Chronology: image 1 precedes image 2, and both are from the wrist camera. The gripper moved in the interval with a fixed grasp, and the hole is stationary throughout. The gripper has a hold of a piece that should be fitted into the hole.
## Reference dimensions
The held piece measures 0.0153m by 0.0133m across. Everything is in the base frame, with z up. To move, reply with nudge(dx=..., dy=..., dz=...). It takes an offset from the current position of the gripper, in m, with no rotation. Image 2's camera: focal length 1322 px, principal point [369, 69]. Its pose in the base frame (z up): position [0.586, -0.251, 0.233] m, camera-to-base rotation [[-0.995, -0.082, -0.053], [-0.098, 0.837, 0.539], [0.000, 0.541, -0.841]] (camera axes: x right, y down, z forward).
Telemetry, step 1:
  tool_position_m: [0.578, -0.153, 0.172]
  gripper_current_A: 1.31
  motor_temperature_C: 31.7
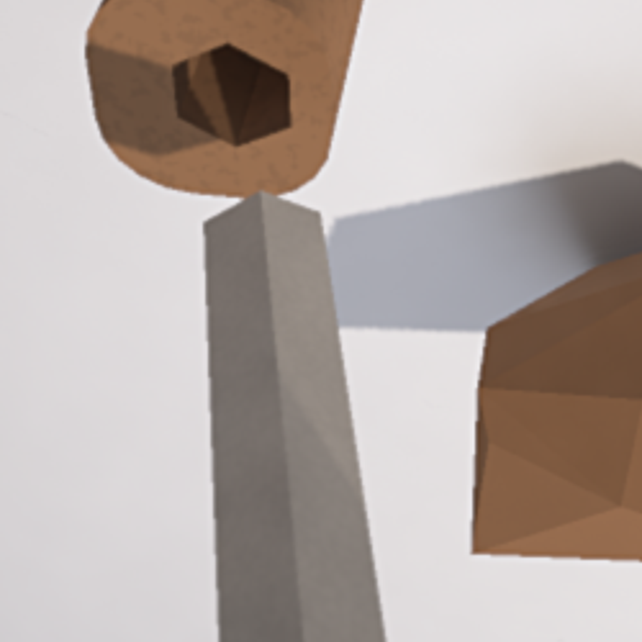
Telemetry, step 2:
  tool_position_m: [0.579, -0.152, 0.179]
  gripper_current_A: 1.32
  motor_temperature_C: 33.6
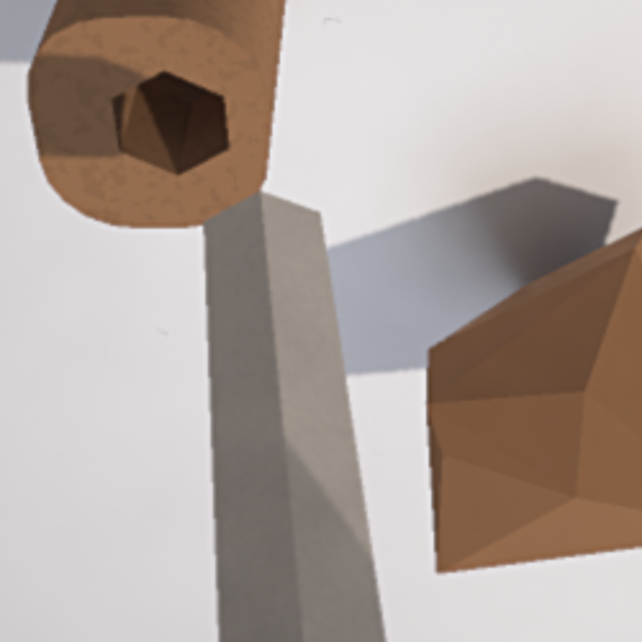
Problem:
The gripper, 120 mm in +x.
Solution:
nudge(dx=0.120, dy=0.000, dz=0.000)
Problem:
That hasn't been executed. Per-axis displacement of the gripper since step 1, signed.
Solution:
[0.001, 0.001, 0.007]
